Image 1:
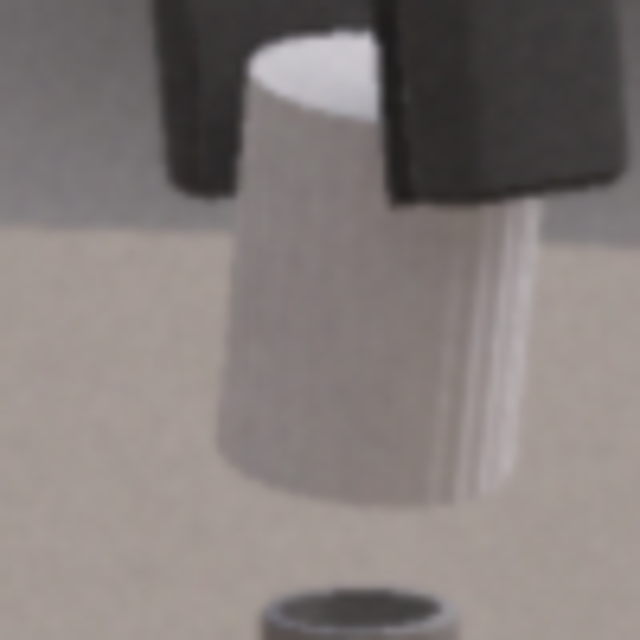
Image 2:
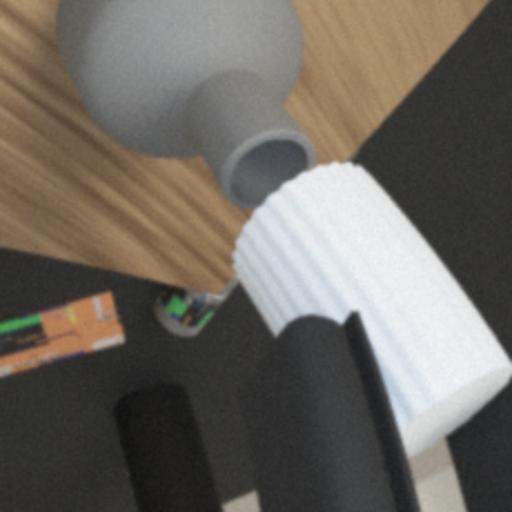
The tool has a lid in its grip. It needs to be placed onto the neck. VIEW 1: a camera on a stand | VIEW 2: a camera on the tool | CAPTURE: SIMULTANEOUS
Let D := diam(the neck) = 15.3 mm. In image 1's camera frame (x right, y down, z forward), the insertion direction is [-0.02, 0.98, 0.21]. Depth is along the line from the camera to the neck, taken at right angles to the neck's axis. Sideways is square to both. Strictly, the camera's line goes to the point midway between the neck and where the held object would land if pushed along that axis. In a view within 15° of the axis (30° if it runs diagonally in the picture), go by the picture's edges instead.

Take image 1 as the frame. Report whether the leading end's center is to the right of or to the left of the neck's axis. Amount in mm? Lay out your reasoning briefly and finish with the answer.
Leading end at (364, 456), neck at (359, 609)
Gap along the axis ≈ 11.9 mm
Pushed straight on, it lands at (364, 606)
Its miss has a component of 5.0 px right
Scale that way ≈ 13.12 px/mm
Offset = 5.0 / 13.12 = 0.4 mm
=> 0.4 mm right

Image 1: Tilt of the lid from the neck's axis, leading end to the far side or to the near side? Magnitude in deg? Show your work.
If it were straight, the lid would be seen about 77° from end-on
It's seen about 70° from end-on
Its back end leans 77 - 70 = 7° to the near side, so its leading end points to the far side
=> 7° to the far side

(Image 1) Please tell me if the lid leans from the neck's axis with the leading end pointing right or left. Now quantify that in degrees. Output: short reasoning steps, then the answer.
Leading end at (364, 456)
10 mm back along its center line: (376, 332)
If it were straight, that would be at (363, 327)
The difference has a component of 12.9 px right
At about 13.25 px/mm, that's 12.9 / 13.25 = 1.0 mm
Its back end leans asin(1.0 / 10) = 6° that way, so its leading end points left
=> 6° left
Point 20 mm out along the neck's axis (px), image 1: (358, 353)
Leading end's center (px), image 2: (305, 228)
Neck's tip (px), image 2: (269, 172)
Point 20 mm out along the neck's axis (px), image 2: (332, 280)
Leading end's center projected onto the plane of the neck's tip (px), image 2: (269, 168)
